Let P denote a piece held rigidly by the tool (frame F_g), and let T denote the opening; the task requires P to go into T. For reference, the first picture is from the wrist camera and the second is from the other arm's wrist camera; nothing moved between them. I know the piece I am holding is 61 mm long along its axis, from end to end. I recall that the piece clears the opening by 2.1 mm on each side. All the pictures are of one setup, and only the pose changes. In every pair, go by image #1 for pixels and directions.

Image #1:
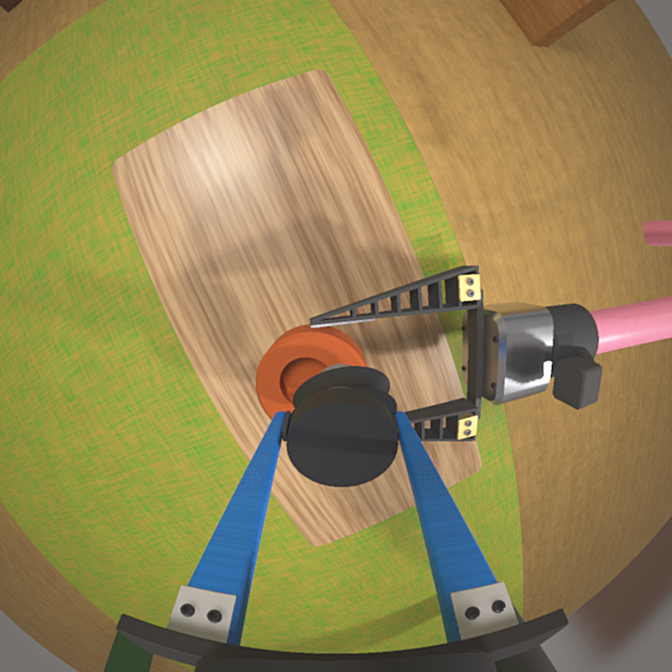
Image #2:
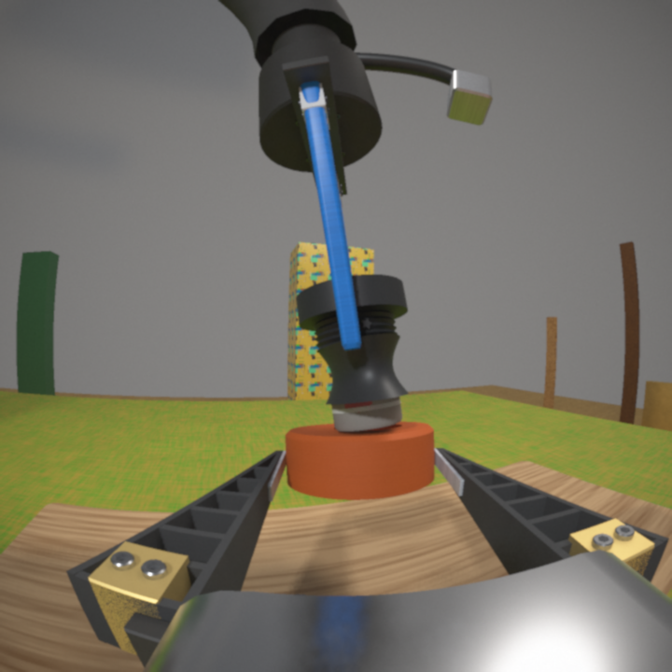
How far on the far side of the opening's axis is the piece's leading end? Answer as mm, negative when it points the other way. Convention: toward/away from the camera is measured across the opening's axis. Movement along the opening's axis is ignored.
-3.9

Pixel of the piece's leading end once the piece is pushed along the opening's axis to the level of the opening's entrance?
[340, 383]

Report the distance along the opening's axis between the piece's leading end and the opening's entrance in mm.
2.8 mm

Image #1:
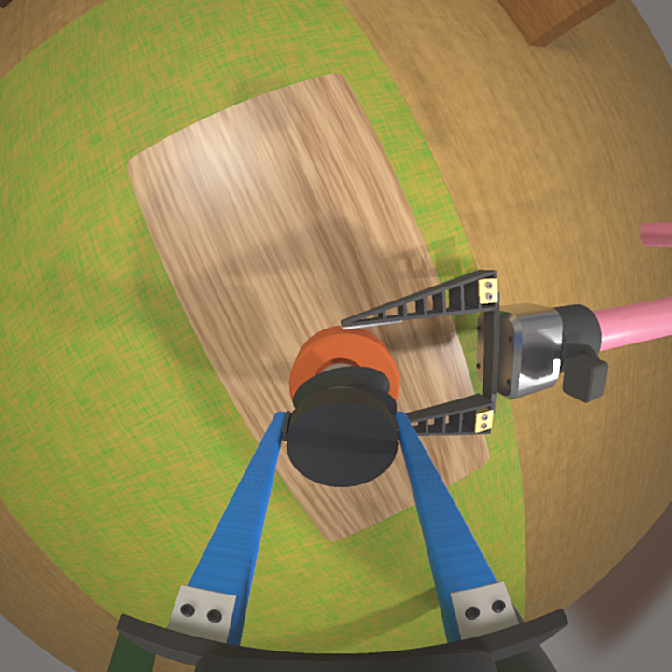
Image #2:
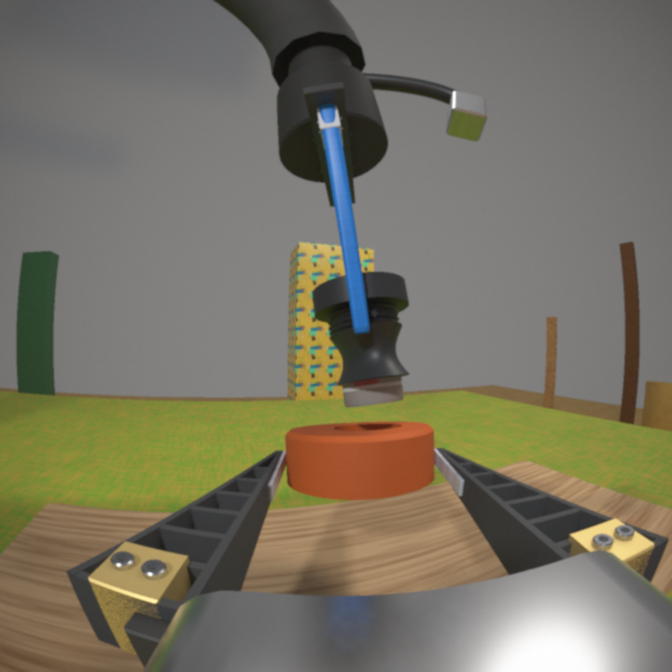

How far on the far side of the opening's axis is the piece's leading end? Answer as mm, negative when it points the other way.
-3.8

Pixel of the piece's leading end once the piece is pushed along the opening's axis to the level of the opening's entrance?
[340, 377]

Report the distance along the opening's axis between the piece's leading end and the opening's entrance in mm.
11.7 mm
